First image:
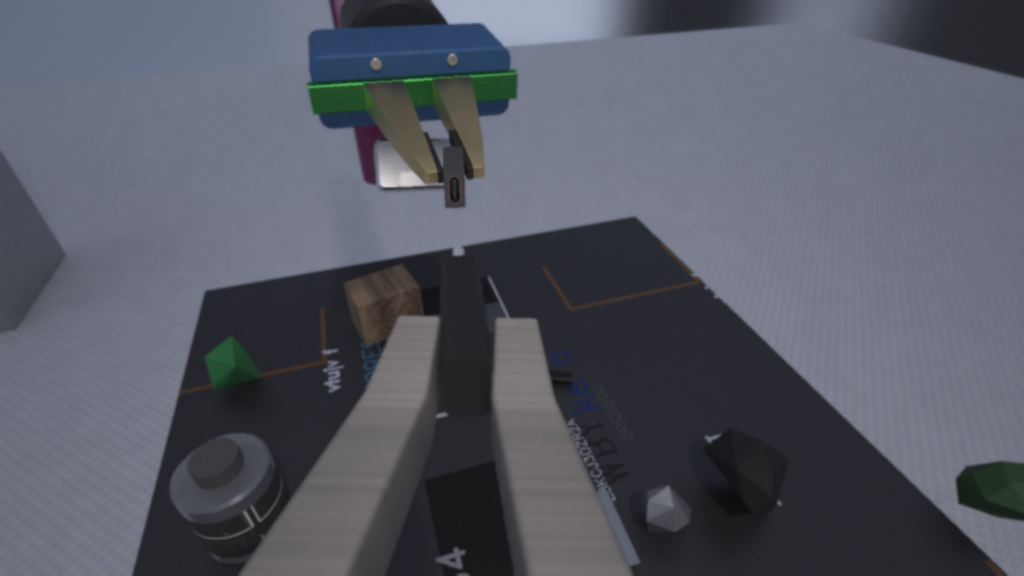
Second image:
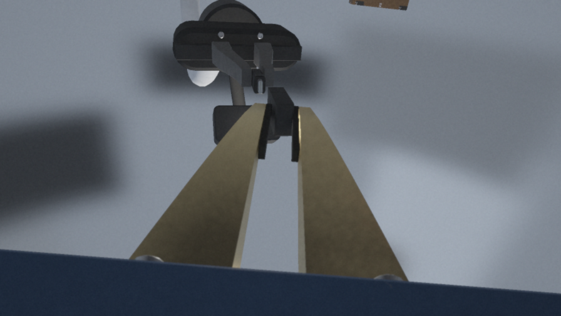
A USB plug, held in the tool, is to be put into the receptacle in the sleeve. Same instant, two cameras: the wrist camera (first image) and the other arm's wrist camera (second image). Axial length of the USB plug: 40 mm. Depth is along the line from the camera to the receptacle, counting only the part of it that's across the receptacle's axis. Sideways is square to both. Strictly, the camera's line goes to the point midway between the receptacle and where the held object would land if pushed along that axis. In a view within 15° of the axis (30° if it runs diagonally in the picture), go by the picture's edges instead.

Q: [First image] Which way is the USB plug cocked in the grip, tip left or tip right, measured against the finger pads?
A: Left
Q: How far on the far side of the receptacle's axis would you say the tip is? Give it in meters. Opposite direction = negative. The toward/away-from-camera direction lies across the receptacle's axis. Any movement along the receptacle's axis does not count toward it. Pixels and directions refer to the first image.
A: -0.009
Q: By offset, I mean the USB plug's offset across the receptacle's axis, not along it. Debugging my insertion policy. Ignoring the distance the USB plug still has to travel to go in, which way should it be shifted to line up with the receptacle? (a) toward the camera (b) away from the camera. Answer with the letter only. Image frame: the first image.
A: b
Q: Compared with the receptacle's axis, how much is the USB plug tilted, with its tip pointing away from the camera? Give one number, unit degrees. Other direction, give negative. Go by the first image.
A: 3.3
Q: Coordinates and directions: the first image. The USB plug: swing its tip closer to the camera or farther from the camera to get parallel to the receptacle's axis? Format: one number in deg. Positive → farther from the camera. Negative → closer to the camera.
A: -3.3
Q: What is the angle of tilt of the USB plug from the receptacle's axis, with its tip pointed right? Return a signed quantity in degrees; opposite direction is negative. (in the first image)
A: -0.6
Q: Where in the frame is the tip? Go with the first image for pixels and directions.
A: (458, 263)
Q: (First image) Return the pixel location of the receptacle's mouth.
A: (454, 190)
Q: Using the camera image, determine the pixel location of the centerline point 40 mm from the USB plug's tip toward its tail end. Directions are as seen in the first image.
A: (468, 388)
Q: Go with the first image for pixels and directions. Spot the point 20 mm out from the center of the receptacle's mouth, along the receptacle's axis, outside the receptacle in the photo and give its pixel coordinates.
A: (456, 217)
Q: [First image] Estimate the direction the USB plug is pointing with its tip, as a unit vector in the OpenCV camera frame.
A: [-0.12, -0.51, 0.85]
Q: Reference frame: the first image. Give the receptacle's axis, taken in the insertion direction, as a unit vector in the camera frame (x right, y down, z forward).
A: [-0.11, -0.56, 0.82]
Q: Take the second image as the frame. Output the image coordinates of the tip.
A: (260, 87)
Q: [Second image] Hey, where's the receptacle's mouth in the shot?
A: (275, 101)
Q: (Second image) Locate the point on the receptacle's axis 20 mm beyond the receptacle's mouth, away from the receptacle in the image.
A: (269, 89)
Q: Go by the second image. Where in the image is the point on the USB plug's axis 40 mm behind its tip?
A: (255, 76)
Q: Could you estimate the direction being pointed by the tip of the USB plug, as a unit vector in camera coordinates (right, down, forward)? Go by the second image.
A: [0.15, 0.40, -0.90]
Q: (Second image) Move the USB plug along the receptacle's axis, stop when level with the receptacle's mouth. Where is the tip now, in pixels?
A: (274, 121)
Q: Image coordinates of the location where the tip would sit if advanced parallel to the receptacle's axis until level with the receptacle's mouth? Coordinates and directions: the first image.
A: (453, 162)
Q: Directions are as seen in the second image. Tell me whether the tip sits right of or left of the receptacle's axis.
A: Left
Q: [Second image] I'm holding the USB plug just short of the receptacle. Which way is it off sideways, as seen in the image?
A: Left.
